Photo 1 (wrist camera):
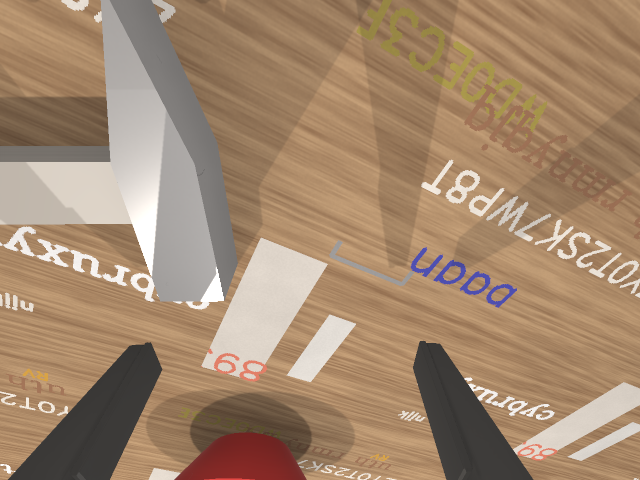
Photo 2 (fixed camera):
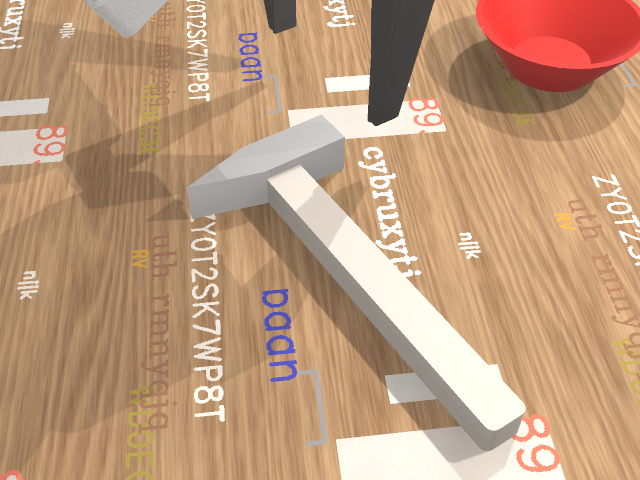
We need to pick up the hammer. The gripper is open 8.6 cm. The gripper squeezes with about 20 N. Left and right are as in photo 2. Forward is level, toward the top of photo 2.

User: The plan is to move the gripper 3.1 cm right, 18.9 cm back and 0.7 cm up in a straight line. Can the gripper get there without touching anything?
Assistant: Yes
